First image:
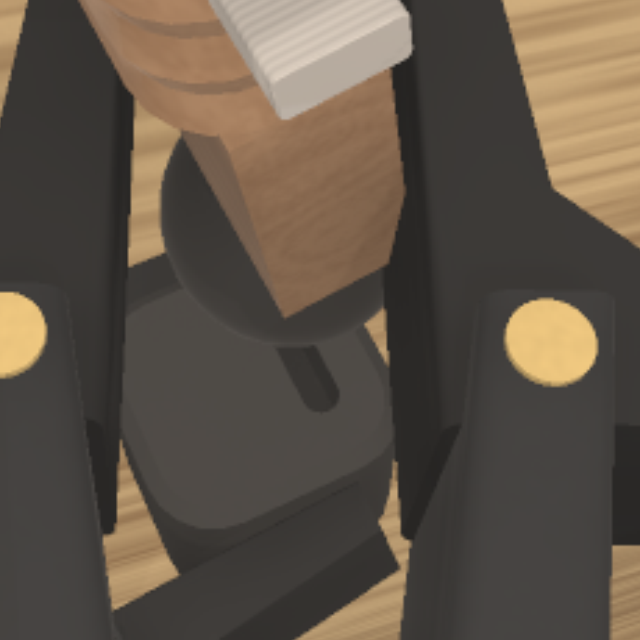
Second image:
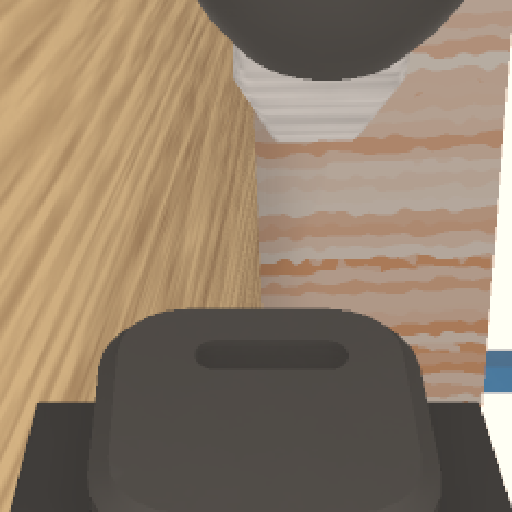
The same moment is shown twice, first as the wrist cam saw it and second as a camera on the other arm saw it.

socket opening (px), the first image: [301, 358]
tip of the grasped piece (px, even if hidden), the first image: [311, 298]
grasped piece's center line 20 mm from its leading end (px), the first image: [282, 198]
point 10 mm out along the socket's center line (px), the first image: [300, 316]
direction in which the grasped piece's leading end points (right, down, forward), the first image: [0.18, 0.48, 0.86]
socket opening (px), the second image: [271, 354]
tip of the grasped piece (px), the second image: [315, 134]
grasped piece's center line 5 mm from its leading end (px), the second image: [320, 63]
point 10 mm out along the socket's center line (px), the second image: [277, 241]
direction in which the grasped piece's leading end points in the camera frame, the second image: [0.01, 0.58, 0.81]
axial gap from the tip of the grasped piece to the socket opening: 18.0 mm
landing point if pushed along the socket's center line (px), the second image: [299, 354]
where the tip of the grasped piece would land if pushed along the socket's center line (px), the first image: [311, 376]
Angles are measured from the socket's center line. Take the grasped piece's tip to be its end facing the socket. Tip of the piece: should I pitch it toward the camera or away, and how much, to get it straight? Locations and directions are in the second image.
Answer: Toward, 7°
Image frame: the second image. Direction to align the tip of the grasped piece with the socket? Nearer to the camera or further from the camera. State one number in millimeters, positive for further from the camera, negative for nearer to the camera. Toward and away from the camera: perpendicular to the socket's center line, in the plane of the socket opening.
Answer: -0.2
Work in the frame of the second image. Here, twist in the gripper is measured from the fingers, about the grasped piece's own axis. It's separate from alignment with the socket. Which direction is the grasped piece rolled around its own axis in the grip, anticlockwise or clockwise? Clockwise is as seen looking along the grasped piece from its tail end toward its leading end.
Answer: anticlockwise
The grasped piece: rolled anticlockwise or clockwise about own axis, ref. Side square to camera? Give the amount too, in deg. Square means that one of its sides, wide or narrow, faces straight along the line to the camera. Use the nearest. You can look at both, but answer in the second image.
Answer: 7° anticlockwise
